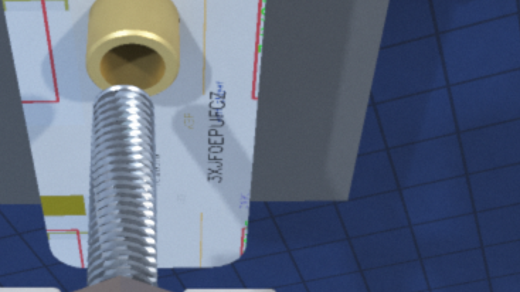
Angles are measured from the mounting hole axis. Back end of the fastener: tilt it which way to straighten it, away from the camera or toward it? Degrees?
Away from the camera, 3°
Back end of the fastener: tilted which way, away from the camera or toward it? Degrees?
Toward the camera, 3°
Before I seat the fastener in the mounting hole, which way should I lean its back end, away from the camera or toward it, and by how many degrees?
Away from the camera, by 3 degrees.
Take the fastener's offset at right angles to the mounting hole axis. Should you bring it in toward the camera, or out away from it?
Out away from it
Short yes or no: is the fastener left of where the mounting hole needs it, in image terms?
Yes
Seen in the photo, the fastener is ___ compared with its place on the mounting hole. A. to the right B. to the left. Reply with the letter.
B
